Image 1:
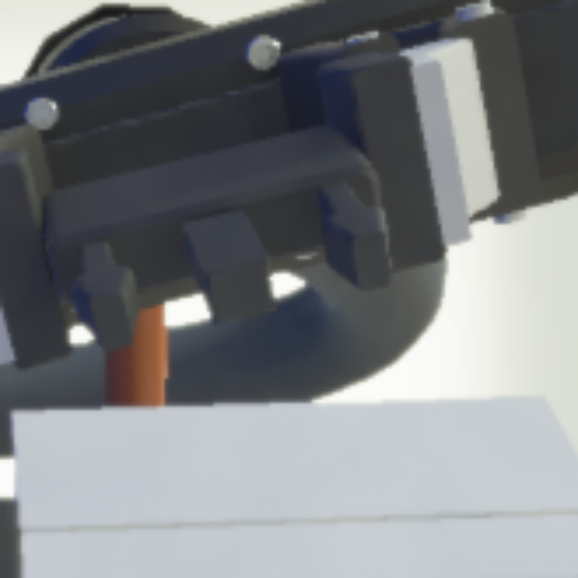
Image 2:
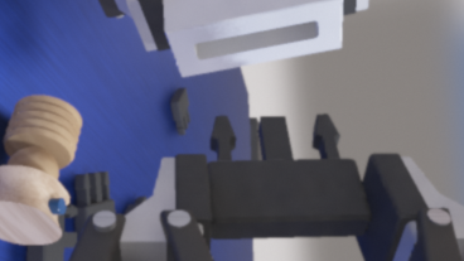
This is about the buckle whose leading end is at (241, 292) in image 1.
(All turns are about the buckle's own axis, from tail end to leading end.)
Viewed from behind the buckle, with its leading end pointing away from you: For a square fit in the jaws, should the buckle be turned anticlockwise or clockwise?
clockwise
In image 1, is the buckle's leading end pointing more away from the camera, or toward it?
toward
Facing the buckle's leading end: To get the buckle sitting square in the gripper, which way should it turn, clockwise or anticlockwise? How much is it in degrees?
2 degrees anticlockwise
